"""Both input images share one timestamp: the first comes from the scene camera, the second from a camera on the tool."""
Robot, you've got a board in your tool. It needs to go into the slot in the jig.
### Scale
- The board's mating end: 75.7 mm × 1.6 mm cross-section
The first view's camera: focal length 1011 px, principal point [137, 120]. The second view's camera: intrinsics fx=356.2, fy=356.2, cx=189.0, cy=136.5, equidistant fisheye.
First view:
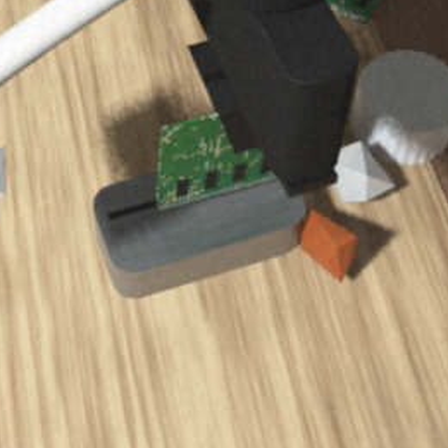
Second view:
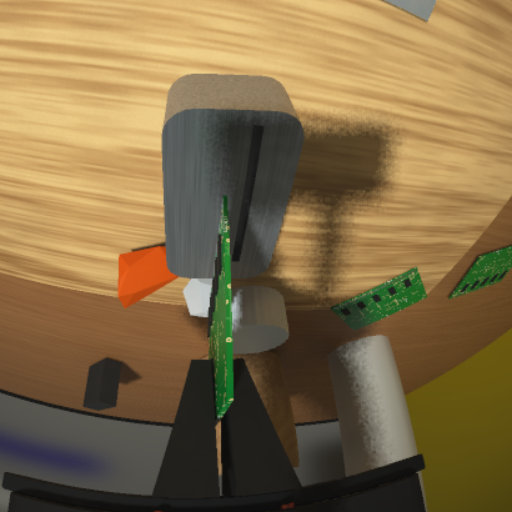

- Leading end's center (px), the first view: [230, 189]
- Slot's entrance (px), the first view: [184, 195]
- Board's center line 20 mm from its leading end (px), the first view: [234, 167]
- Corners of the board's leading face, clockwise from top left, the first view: [159, 207], [299, 169], [300, 171], [160, 210]
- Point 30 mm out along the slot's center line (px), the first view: [185, 161]
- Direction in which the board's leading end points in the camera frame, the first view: [-0.02, 0.57, 0.82]
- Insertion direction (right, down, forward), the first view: [0.02, 0.58, 0.81]
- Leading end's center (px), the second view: [217, 257]
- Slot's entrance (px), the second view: [245, 206]
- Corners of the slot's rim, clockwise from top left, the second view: [253, 125], [264, 125], [239, 261], [231, 261]
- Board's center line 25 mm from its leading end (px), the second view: [217, 310]
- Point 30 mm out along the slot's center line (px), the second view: [253, 266]
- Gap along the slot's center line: 11.5 mm
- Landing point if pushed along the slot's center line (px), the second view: [216, 236]
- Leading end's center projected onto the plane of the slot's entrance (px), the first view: [229, 201]
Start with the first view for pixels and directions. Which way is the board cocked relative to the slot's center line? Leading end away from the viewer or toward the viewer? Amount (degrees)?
1 degree away
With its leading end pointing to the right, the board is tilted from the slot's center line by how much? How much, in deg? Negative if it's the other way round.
-2
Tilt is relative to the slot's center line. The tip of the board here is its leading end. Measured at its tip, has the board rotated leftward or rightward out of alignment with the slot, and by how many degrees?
Leftward, 2°
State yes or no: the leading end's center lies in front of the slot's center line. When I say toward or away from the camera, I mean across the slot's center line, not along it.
Yes
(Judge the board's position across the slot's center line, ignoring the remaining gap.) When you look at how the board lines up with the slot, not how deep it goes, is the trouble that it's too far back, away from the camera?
No
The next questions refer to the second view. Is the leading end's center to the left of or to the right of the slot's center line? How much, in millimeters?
13.7 mm left
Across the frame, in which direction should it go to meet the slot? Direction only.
right
